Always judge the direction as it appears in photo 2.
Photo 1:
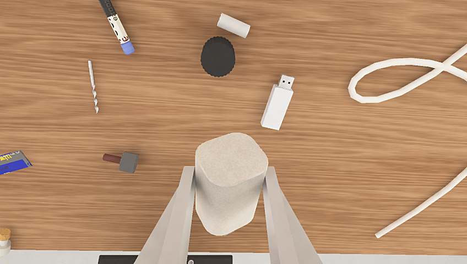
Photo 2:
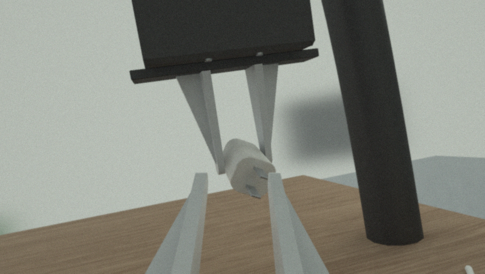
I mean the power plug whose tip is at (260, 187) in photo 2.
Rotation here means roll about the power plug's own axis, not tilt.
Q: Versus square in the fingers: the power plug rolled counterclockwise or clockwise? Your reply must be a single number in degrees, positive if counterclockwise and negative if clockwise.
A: -29.0
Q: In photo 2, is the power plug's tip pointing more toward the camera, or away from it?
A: Toward
